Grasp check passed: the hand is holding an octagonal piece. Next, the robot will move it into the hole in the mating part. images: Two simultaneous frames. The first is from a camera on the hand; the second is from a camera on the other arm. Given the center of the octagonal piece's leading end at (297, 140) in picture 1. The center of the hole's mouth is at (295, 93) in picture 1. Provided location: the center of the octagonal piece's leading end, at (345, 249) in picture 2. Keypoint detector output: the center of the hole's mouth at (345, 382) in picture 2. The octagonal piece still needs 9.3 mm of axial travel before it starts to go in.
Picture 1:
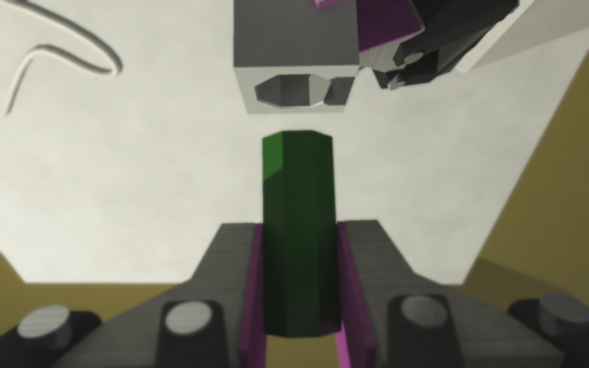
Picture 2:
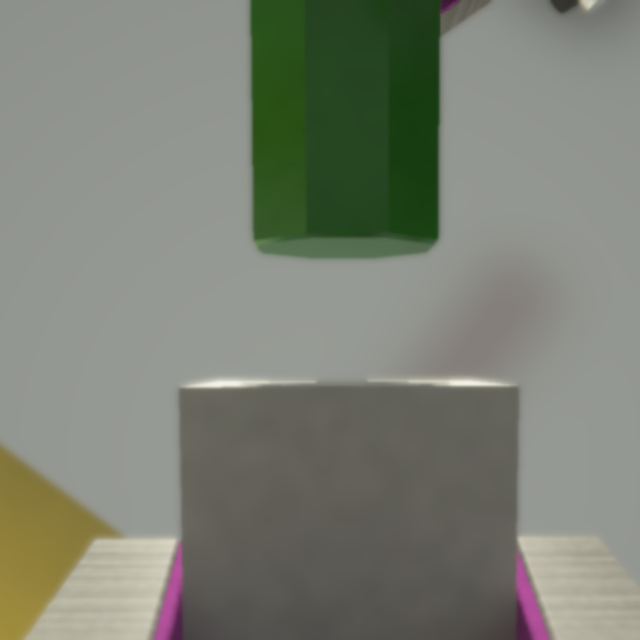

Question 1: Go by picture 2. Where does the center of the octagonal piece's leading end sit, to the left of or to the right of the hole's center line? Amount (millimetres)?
0 mm
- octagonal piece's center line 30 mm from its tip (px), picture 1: (301, 311)
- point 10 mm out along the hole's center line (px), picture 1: (297, 144)
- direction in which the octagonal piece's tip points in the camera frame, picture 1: [-0.02, -0.98, 0.19]
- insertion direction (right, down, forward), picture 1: [-0.02, -0.98, 0.19]
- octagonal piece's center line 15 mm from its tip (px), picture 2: (344, 26)
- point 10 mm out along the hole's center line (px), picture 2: (345, 239)
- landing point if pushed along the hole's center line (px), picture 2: (345, 382)
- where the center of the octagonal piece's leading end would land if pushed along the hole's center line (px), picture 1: (295, 93)
